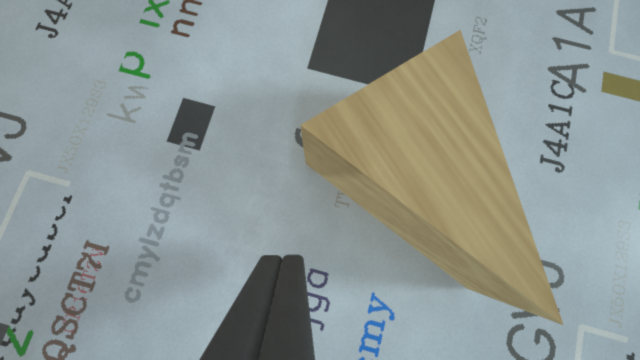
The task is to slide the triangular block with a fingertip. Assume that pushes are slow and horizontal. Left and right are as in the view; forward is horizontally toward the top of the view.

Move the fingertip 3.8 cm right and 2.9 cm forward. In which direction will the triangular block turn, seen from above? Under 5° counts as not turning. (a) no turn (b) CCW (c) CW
a

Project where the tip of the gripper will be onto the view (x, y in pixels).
(399, 180)
